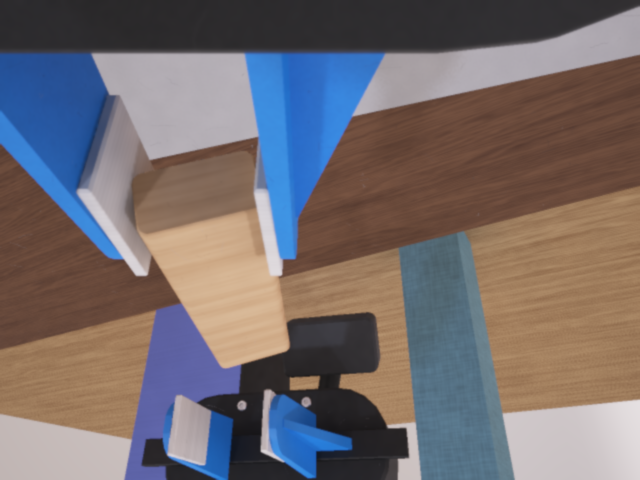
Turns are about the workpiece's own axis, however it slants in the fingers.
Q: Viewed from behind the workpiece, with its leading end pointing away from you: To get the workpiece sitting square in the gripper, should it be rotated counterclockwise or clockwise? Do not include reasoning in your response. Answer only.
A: clockwise
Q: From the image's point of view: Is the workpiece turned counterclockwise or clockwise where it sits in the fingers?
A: counterclockwise
